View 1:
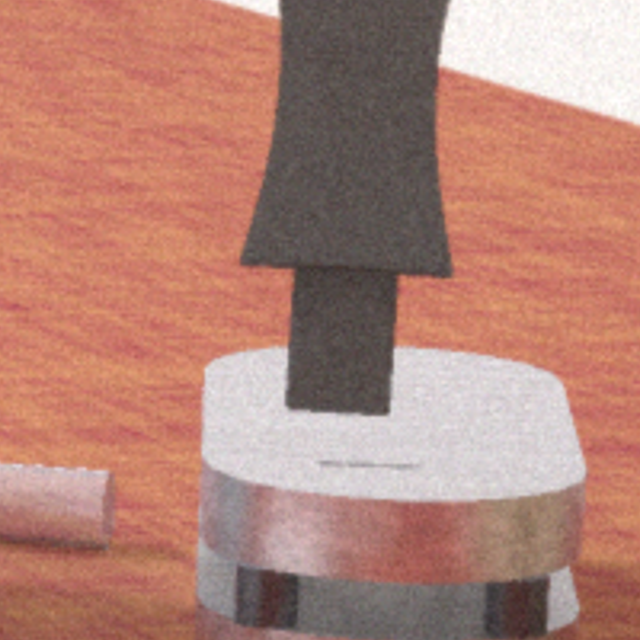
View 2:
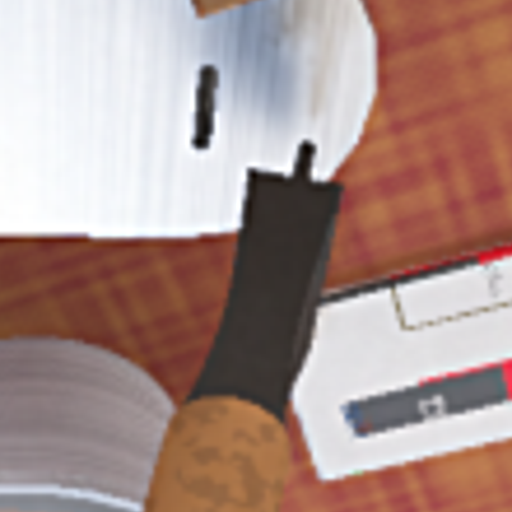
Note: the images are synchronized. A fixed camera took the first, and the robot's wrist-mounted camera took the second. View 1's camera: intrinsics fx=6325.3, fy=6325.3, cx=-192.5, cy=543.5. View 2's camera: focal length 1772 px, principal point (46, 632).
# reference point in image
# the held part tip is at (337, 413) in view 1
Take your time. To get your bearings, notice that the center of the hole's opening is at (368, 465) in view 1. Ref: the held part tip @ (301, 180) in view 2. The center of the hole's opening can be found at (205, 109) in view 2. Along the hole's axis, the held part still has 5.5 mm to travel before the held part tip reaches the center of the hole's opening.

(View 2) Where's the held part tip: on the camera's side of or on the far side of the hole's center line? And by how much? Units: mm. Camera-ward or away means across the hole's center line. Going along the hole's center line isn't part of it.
Far side, 4.2 mm

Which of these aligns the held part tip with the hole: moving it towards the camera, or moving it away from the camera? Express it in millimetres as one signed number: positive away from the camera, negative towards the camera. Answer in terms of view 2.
-4.2
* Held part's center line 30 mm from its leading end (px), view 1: (361, 29)

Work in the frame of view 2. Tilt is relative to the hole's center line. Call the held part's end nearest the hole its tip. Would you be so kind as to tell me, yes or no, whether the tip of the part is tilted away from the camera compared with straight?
Yes

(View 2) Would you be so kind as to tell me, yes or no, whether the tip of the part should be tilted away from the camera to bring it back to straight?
No
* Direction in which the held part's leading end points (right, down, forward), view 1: [-0.06, 1.00, -0.02]
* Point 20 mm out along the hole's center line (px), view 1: (380, 215)

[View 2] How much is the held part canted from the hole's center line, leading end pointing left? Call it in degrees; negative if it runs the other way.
-12

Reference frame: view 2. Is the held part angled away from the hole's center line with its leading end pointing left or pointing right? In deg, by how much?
Right, 12 degrees
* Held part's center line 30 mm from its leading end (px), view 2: (240, 421)
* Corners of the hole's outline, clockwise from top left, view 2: (198, 65), (219, 65), (211, 151), (190, 150)
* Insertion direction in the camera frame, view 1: [-0.03, 0.98, 0.20]

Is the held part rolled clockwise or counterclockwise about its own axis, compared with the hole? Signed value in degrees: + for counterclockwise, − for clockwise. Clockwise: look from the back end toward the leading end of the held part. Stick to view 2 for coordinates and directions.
-2
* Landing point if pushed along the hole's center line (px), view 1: (334, 483)
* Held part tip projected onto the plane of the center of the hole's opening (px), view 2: (296, 140)

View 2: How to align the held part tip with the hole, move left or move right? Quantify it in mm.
Left, 7.4 mm

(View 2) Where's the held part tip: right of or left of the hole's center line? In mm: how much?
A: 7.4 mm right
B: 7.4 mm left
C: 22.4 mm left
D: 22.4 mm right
A
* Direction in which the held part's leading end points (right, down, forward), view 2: [0.24, -0.74, 0.63]
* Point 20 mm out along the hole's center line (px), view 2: (214, 264)

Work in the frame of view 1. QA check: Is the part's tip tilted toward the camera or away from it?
The tip is tilted 13° toward the camera.

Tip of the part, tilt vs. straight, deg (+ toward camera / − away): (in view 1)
13°
